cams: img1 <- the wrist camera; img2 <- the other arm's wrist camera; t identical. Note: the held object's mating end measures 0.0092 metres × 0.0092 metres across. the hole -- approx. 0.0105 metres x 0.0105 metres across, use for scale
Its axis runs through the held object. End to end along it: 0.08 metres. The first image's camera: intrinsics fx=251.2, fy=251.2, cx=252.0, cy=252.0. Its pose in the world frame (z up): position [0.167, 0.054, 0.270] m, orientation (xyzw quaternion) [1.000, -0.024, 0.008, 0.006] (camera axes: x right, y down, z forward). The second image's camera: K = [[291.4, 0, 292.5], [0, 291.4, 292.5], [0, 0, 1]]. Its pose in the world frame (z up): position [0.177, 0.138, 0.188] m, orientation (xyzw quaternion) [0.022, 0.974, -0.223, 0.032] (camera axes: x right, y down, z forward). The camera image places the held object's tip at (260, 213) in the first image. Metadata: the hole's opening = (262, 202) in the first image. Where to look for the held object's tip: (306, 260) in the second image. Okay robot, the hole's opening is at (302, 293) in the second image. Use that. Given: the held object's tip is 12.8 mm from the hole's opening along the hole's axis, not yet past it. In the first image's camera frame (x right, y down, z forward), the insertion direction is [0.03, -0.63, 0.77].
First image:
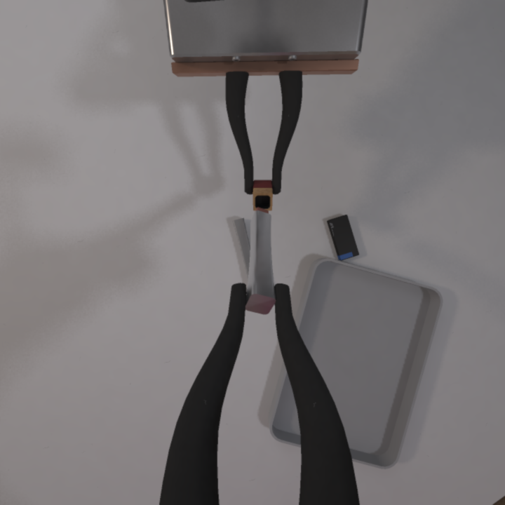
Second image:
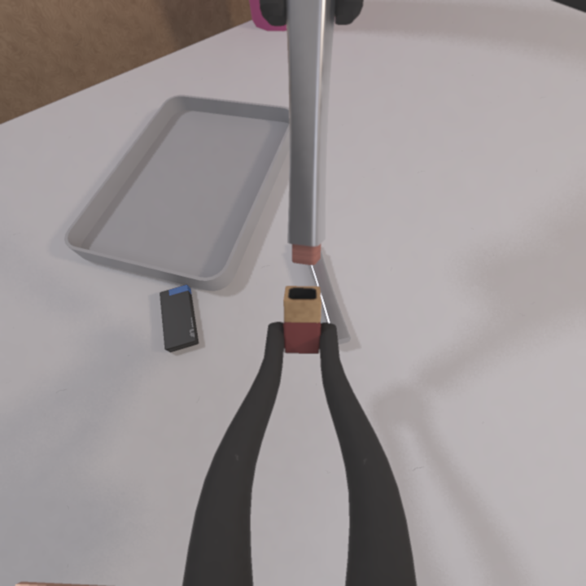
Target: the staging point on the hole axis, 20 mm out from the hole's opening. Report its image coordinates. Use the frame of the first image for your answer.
(262, 216)
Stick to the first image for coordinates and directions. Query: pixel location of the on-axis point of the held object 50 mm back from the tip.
(260, 260)
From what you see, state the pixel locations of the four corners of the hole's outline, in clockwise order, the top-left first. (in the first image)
(255, 195), (270, 195), (269, 208), (255, 208)
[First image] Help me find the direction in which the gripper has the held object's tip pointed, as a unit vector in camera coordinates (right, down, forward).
[0.03, -0.63, 0.77]
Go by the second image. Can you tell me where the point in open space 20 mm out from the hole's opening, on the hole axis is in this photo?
(303, 243)
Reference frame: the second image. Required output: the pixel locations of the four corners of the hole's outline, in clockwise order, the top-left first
(289, 287), (315, 288), (316, 299), (288, 299)
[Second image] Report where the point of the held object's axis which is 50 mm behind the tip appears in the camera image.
(309, 105)
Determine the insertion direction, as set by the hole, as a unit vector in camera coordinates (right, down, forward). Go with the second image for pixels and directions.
[0.00, 0.90, 0.43]
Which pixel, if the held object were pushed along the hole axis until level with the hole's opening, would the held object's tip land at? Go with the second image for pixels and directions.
(305, 291)
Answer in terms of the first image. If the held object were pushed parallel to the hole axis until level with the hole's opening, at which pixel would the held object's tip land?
(260, 205)
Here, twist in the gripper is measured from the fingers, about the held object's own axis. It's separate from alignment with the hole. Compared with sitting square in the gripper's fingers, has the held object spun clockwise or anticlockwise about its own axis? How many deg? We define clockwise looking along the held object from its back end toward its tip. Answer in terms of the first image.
clockwise, 20 degrees
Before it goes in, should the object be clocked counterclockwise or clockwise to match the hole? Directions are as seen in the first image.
counterclockwise
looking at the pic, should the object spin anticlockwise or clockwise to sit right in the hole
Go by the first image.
anticlockwise
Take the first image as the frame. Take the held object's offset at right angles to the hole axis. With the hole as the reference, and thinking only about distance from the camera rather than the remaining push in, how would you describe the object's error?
Further from the camera than the target
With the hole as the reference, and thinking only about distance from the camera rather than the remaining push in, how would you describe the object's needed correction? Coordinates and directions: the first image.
Closer to the camera
